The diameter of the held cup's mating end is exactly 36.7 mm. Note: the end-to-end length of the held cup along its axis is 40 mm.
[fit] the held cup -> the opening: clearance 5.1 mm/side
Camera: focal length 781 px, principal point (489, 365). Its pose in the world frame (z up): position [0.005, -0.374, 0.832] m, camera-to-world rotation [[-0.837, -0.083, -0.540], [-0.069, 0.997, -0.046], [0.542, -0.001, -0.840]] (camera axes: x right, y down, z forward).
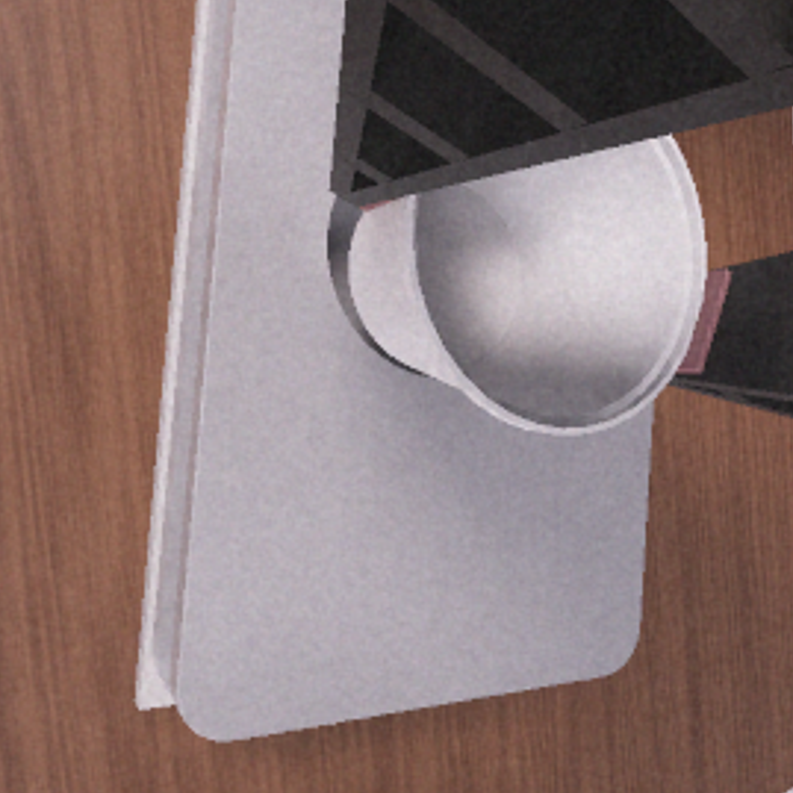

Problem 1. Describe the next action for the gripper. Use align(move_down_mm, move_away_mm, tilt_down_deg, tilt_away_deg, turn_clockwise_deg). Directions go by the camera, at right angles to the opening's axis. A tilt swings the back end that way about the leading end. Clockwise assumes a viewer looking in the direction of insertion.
align(-3.4, 2.5, 0, 0, 0)

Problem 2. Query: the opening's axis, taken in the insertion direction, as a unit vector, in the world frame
[0.00, 0.00, -1.00]

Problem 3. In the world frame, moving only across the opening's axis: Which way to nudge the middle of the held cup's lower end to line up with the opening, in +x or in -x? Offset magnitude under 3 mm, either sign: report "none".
none

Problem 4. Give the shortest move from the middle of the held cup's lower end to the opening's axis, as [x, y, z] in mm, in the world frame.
[-1.2, -4.0, 0.0]
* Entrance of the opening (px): (445, 254)
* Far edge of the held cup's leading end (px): (519, 255)
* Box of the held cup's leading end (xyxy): [348, 175, 521, 372]
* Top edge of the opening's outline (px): (416, 129)
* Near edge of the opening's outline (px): (331, 279)
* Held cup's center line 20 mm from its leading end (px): (500, 261)
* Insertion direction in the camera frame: [-0.54, 0.00, 0.84]
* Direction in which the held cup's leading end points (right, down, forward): [-0.54, 0.00, 0.84]
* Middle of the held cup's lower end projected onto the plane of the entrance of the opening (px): (438, 274)
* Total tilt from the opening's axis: 0.4°
